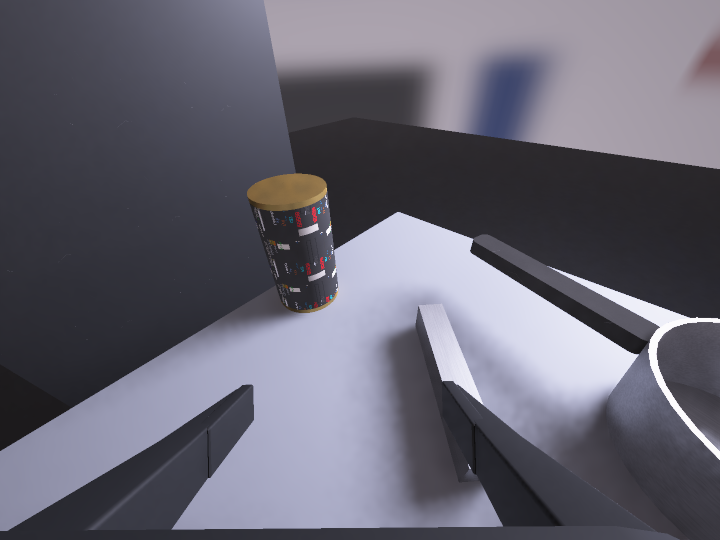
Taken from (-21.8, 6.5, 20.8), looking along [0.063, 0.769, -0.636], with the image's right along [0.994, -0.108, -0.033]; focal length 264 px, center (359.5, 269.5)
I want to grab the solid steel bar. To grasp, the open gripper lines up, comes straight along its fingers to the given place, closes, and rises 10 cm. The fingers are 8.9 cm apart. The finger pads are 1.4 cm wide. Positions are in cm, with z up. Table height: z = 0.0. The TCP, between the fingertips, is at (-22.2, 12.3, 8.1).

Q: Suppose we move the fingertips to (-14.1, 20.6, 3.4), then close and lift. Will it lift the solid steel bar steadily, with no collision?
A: No

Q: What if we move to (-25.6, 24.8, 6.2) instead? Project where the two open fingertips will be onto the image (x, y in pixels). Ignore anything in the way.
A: (249, 272) and (350, 270)
